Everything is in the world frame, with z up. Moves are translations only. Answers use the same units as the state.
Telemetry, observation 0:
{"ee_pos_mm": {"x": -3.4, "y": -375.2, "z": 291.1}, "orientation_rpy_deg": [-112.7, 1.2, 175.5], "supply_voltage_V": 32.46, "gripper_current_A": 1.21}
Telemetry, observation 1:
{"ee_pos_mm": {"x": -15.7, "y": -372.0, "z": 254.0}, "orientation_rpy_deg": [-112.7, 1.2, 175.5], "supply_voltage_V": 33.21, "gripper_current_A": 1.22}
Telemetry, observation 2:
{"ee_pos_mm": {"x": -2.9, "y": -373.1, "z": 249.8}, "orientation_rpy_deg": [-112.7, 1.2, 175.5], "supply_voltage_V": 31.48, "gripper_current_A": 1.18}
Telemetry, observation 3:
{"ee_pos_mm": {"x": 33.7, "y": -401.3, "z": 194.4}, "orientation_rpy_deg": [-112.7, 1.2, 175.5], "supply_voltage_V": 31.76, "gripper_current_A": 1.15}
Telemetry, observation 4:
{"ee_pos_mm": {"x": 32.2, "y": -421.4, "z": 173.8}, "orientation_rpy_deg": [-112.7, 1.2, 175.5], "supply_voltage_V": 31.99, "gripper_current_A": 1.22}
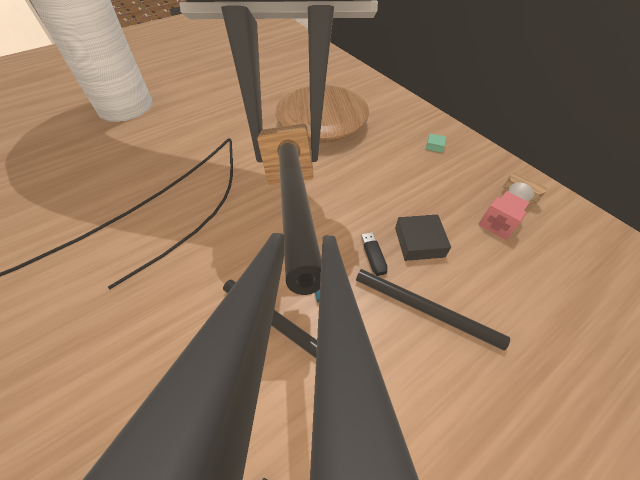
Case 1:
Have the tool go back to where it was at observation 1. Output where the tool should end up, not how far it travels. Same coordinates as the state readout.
{"x": -15.7, "y": -372.0, "z": 254.0}
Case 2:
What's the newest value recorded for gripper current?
1.22 A
